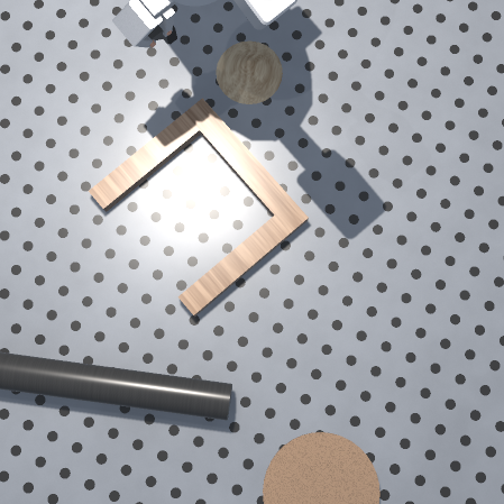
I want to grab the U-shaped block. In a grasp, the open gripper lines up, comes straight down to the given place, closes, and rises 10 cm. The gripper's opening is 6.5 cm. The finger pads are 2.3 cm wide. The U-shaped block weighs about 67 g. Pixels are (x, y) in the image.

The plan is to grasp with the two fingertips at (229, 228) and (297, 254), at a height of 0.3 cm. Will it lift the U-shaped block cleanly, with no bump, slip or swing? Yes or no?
Yes
